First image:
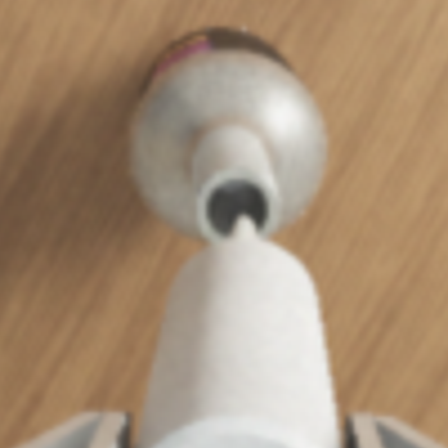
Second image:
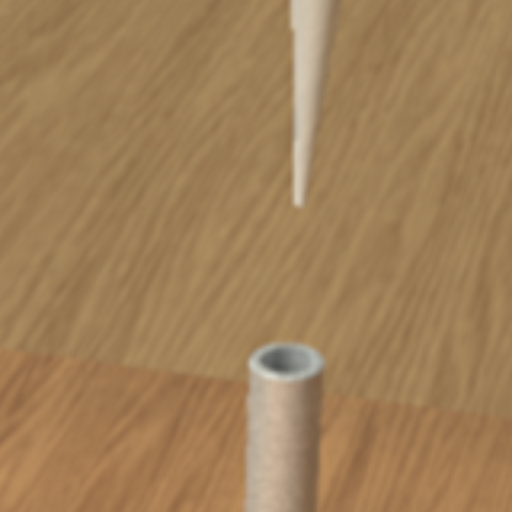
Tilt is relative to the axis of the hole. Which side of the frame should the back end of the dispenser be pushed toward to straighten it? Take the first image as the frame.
Right
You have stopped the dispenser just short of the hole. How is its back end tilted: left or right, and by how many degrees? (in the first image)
Left, 2°
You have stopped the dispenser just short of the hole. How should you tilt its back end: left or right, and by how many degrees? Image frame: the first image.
Right, 2°
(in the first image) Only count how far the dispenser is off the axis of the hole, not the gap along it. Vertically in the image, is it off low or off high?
High
